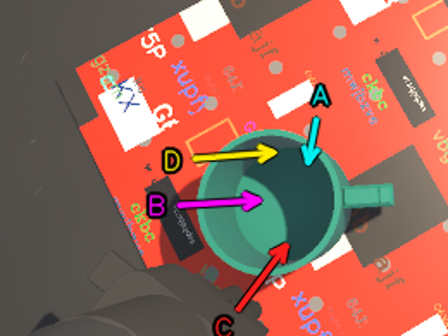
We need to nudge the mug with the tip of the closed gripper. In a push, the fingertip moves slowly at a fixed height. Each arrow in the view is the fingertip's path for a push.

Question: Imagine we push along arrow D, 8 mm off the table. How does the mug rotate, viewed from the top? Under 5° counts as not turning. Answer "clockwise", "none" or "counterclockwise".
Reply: clockwise
